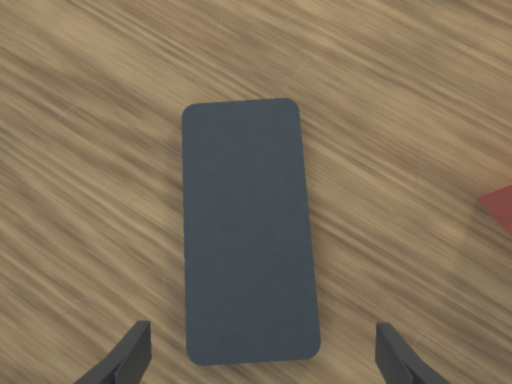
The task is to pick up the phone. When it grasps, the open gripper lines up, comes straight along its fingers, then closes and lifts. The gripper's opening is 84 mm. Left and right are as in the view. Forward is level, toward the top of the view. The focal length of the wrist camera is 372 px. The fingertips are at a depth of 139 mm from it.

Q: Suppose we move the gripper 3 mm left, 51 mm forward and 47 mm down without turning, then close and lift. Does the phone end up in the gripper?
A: Yes.

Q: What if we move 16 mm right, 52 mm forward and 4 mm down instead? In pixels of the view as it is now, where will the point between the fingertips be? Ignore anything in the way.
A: (299, 206)

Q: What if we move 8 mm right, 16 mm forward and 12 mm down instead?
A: (282, 295)

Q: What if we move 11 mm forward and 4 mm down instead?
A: (262, 308)
